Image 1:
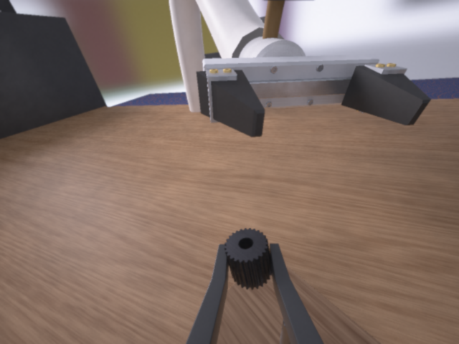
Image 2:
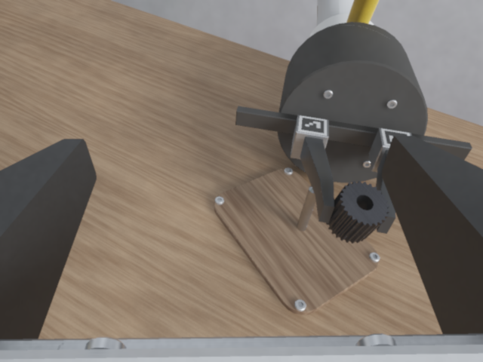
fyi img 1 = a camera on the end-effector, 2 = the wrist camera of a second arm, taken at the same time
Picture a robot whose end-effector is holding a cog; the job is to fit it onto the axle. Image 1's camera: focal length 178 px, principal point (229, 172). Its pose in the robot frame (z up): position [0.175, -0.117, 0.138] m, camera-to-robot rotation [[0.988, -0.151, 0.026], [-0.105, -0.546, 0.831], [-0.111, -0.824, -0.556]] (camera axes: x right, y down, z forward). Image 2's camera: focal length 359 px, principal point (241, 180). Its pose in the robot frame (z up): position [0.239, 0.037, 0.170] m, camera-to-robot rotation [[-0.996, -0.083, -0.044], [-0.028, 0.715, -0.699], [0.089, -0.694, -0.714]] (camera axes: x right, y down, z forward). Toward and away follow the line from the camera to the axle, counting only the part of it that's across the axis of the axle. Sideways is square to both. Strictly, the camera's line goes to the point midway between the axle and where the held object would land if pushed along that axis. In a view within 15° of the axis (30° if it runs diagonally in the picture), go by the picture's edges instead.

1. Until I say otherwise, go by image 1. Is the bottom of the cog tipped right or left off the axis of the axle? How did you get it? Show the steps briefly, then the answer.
Bottom at (251, 269)
10 mm back along its center line: (248, 255)
If it were straight, that would be at (250, 259)
The difference has a component of 2.5 px left
At about 2.0 px/mm, that's 2.5 / 2.0 = 1.2 mm
Its top leans asin(1.2 / 10) = 7° that way, so its bottom points right
=> right

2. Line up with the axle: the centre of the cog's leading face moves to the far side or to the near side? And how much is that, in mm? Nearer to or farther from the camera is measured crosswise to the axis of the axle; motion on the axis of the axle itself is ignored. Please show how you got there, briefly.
Image 1: bottom at (251, 269), axle at (290, 321)
Image 2: bottom at (347, 221), axle at (315, 187)
Let g be the gap along the axis, d the offset away from image 1's camera, and s the offset to the right in image 1
s ≈ -18.6 mm
In image 1 it looks 12.2 mm out along the axis: 0.31 g + 0.91 d + 0.28 s = 12.2
In image 2 it looks -10.2 mm out along the axis: 0.72 g - 0.69 d - 0.02 s = -10.2
Solving: g = 2.8 mm, d = 18.2 mm
=> 18.2 mm to the near side

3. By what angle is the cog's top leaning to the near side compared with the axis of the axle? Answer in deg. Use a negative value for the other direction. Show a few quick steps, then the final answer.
Bottom at (251, 269)
10 mm back along its center line: (248, 255)
If it were straight, that would be at (250, 259)
The difference has a component of 3.1 px to the far side
At about 1.9 px/mm, that's 3.1 / 1.9 = 1.6 mm
Its top leans asin(1.6 / 10) = 9° that way, so its bottom points to the near side
=> -9
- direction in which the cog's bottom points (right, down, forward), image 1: [0.19, 0.90, 0.38]
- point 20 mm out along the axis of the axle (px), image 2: (324, 159)
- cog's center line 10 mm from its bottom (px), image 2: (356, 211)
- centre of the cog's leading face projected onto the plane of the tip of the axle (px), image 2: (345, 225)
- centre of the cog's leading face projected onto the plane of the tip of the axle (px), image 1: (251, 272)

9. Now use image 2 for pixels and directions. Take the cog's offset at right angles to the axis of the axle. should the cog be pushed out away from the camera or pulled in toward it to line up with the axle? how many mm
pushed out away from the camera, 16.0 mm

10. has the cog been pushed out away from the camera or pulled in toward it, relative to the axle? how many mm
pulled in toward the camera, 16.0 mm
